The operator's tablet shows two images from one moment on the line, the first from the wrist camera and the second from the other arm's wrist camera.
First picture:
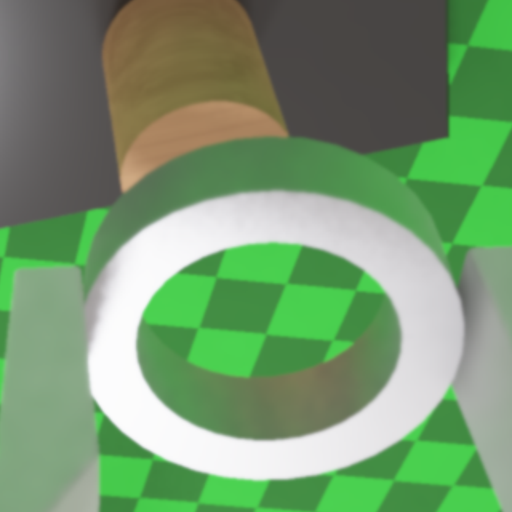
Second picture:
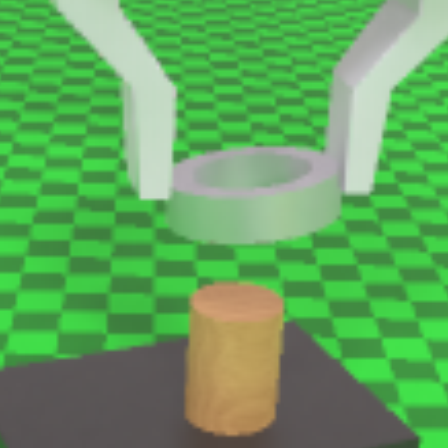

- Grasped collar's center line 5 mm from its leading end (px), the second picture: (253,190)
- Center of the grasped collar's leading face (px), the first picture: (258,285)

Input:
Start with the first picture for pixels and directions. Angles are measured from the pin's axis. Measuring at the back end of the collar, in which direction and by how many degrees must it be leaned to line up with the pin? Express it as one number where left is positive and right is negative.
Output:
-5°
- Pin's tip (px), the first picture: (207,173)
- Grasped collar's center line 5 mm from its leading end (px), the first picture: (262,319)
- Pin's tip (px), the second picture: (237,301)
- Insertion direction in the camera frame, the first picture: [0.02, -0.66, 0.75]
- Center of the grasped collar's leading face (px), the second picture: (255,216)

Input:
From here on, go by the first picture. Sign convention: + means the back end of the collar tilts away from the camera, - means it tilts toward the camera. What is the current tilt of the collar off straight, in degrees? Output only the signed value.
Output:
-7
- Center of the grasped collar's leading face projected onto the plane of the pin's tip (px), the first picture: (228,170)

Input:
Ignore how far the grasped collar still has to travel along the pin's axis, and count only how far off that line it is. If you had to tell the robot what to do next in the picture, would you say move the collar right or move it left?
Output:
I'd say move it left.
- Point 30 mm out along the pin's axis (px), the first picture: (258,386)
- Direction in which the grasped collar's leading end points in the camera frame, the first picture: [0.15, -0.59, 0.80]
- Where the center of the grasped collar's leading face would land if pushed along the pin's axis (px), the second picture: (248,300)

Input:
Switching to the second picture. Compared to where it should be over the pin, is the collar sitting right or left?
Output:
right

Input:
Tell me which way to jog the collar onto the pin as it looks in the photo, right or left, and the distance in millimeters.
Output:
Left, 2.1 millimeters
